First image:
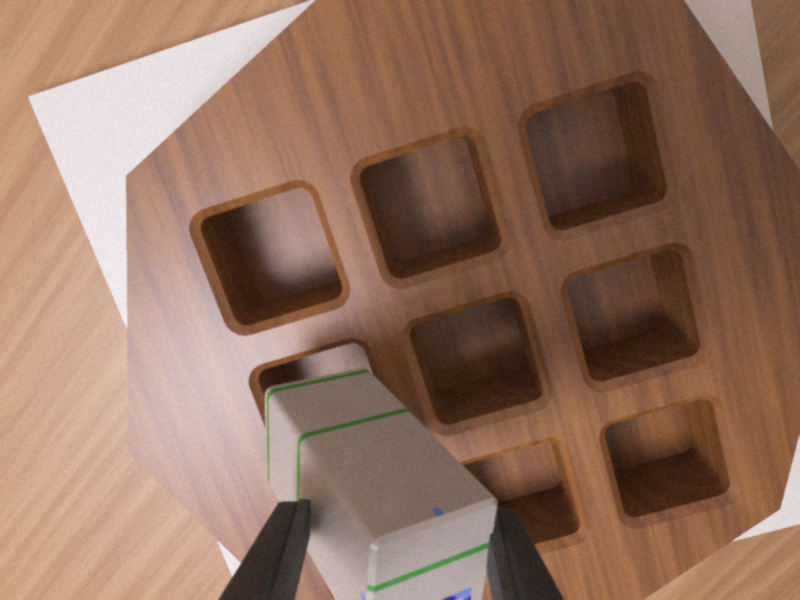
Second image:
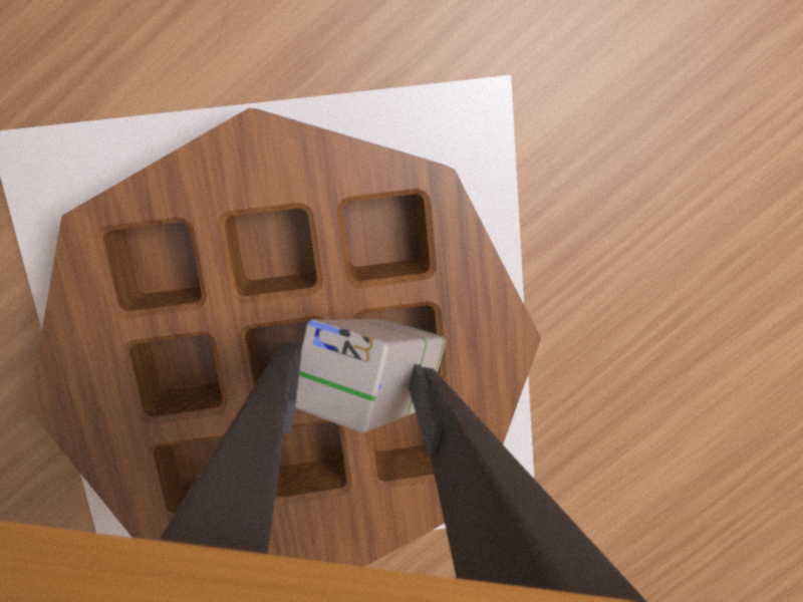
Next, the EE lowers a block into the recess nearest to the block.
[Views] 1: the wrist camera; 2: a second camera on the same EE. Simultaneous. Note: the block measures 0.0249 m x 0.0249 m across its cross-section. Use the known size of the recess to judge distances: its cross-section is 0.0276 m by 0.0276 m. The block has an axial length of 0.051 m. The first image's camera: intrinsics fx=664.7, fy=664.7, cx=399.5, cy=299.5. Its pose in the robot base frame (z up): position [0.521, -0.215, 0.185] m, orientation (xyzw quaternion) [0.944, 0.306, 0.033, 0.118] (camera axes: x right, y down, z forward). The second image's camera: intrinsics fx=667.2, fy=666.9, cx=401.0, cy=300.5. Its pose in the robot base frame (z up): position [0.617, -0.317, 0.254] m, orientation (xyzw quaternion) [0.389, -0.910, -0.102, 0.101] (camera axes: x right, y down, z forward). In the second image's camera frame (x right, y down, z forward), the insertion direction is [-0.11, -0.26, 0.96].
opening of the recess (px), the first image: (324, 409)
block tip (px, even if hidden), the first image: (316, 421)
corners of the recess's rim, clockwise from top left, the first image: (252, 374), (360, 342), (394, 443), (290, 472)
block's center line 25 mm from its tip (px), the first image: (365, 486)
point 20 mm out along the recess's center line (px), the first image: (313, 446)
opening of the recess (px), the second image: (400, 347)
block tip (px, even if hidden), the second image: (404, 362)
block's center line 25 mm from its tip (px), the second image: (374, 368)
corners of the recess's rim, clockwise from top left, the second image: (356, 316), (435, 305), (442, 378), (366, 389)
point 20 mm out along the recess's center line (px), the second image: (406, 368)
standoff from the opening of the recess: 10.6 mm
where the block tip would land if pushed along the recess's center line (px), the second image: (401, 352)
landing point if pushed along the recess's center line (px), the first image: (322, 403)

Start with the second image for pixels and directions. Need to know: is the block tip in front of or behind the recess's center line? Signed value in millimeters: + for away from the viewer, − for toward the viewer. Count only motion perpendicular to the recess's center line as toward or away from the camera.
1.6

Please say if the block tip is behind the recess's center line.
yes

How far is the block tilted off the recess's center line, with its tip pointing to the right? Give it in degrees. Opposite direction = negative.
21

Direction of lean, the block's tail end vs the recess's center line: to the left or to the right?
left

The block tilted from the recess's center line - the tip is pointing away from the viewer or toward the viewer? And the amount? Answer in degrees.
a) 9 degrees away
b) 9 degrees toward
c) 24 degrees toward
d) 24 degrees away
d

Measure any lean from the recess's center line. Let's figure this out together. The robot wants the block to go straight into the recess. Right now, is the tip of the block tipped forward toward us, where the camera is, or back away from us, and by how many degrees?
Back away from us, 24 degrees.

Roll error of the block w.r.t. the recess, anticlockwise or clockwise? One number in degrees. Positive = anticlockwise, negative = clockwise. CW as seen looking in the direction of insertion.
-19

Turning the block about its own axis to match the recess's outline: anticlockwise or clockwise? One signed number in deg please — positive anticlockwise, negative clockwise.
19
